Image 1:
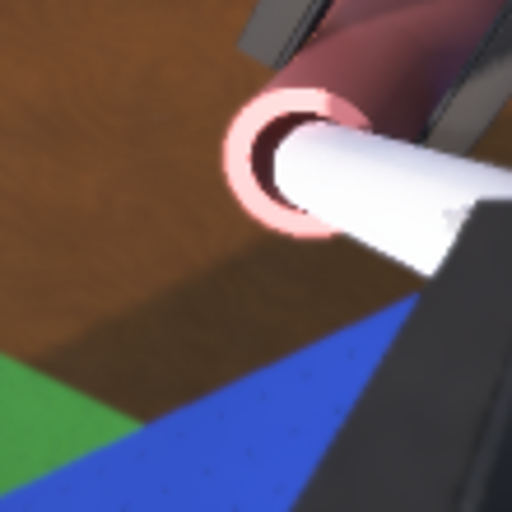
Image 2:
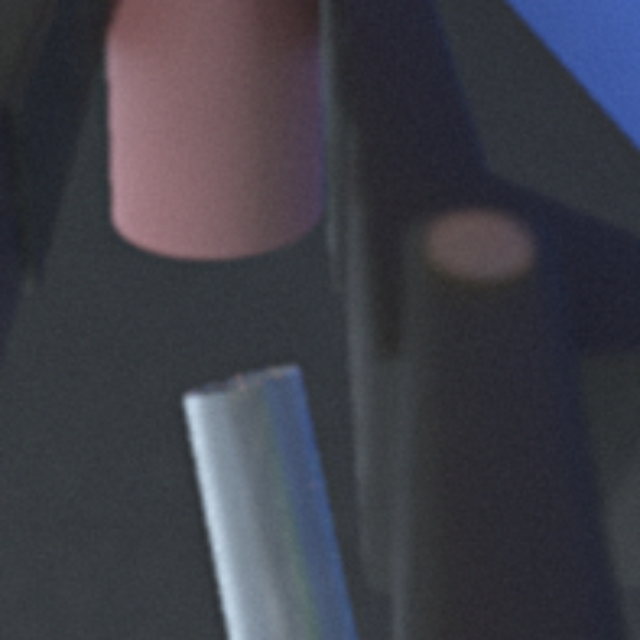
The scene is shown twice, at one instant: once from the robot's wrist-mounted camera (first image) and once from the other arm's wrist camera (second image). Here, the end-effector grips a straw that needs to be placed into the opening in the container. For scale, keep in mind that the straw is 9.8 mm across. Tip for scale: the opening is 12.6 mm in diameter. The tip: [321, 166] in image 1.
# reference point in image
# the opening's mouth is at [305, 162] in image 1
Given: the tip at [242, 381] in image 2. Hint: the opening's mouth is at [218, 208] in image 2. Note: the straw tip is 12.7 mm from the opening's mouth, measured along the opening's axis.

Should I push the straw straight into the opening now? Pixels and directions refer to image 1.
No. Swing the straw's back end 25.3 deg left and 13.4 deg down in the image, pivoting on its tip. Move the straw 5.4 mm left and 4.0 mm down in the image. Then push it straight in.
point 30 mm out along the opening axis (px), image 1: [225, 263]
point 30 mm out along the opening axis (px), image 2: [223, 513]
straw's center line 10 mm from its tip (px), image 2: [267, 508]
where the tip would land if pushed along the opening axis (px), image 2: [240, 242]
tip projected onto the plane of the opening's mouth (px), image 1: [350, 129]

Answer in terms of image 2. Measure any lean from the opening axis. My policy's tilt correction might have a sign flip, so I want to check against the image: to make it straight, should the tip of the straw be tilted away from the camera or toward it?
The tip should be tilted toward the camera.

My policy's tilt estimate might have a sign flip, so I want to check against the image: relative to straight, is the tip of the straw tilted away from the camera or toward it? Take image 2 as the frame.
The tip is tilted away from the camera.
